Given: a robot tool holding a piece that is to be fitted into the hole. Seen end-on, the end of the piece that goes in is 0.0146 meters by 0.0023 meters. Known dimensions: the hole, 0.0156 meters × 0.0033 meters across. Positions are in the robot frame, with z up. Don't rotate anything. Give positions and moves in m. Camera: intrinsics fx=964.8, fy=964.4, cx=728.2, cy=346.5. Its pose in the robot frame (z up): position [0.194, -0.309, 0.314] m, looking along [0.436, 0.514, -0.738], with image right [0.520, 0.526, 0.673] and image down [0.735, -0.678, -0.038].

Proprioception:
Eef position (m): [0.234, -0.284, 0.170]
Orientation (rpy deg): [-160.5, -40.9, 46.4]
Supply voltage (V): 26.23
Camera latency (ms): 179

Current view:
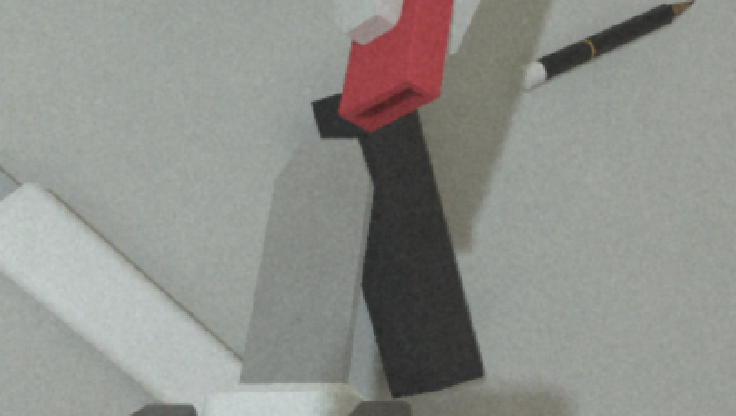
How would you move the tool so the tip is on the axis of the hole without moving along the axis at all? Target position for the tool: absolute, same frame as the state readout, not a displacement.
[0.242, -0.280, 0.168]

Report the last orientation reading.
[-160.5, -40.9, 46.4]

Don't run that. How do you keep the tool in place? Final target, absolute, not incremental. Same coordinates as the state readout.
[0.234, -0.284, 0.170]
